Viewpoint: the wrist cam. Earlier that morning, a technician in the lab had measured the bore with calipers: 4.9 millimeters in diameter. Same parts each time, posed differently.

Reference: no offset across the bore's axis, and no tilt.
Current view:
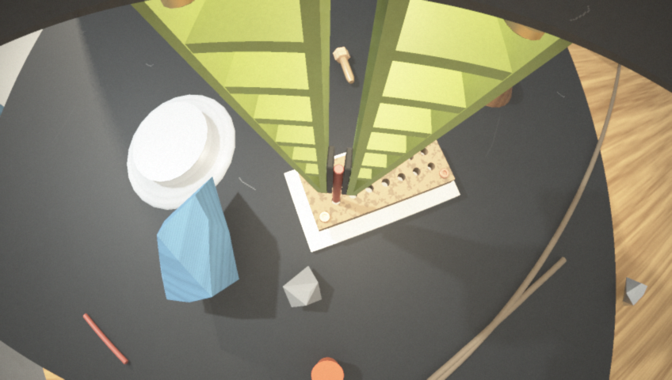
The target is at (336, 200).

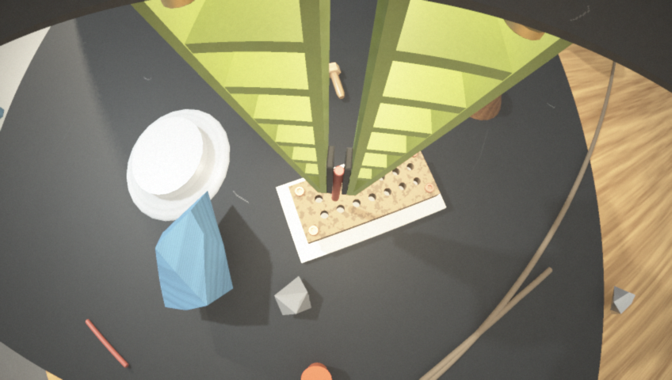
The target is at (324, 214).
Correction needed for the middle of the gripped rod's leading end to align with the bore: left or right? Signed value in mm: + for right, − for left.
-6.0
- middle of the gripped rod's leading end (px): (335, 197)
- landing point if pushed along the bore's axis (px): (334, 203)

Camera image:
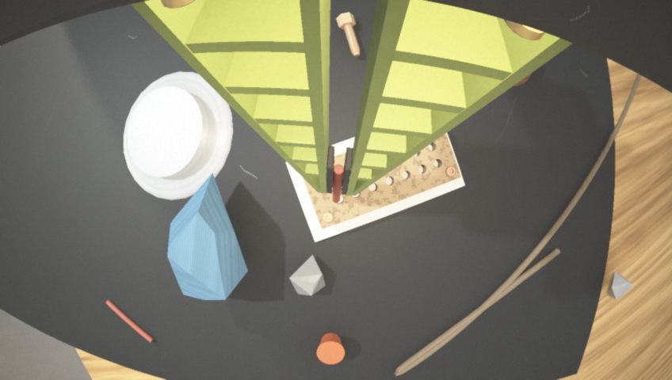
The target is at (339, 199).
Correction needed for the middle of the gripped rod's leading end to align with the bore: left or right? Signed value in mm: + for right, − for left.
1.6
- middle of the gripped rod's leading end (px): (336, 199)
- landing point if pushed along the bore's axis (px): (336, 199)

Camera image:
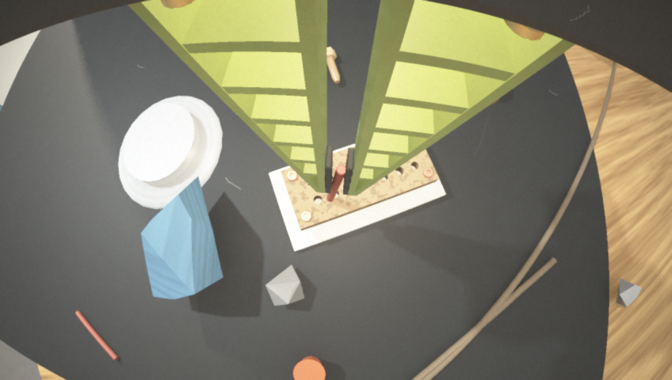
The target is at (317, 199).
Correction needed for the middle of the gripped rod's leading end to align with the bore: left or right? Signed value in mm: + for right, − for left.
-6.8
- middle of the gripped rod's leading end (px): (330, 198)
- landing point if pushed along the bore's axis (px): (330, 199)

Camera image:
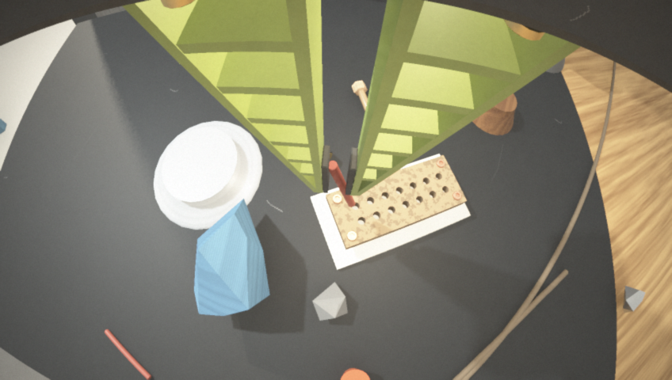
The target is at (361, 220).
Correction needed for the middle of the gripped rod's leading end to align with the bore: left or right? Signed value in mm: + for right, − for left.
8.4
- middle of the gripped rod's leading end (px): (351, 203)
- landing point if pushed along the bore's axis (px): (348, 215)

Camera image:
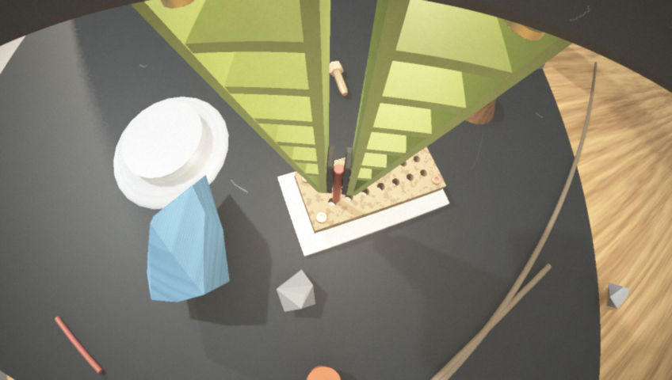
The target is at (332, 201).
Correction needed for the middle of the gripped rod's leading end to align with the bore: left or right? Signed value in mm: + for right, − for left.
-1.4
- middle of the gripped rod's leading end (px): (336, 199)
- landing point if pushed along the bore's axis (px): (335, 201)

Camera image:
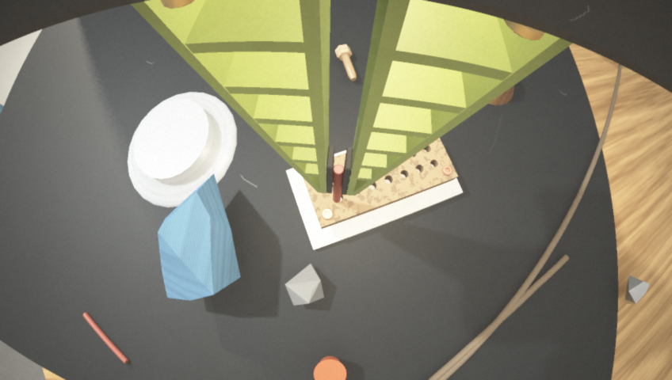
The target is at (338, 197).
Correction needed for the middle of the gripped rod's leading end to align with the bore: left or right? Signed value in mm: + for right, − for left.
1.1
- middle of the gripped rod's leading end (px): (336, 199)
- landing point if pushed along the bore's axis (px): (336, 199)

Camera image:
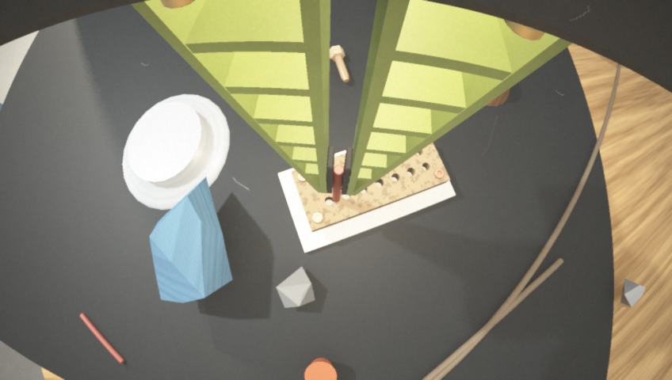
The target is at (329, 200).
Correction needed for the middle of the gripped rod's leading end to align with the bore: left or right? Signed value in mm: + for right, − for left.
-3.8
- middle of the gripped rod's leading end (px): (336, 198)
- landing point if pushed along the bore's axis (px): (336, 199)
